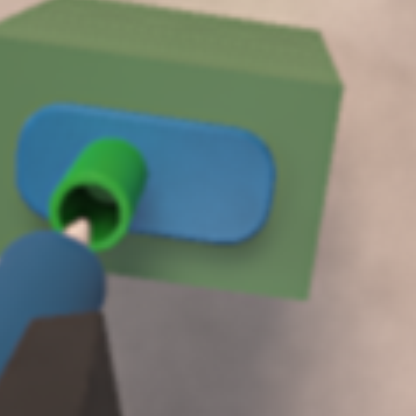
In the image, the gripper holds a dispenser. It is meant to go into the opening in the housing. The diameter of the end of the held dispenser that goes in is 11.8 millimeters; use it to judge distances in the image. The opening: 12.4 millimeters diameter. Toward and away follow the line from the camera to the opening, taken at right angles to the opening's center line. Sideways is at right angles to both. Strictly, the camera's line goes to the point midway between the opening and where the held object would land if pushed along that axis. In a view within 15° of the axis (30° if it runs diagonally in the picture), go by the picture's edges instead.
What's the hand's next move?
It's lined up and straight, so push it straight in.
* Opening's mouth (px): (89, 213)
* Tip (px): (82, 226)
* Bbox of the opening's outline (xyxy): [57, 182, 120, 243]
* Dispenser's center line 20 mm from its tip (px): (64, 259)
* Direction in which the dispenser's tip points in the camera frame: [0.01, -0.32, 0.95]
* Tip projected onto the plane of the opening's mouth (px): (89, 214)
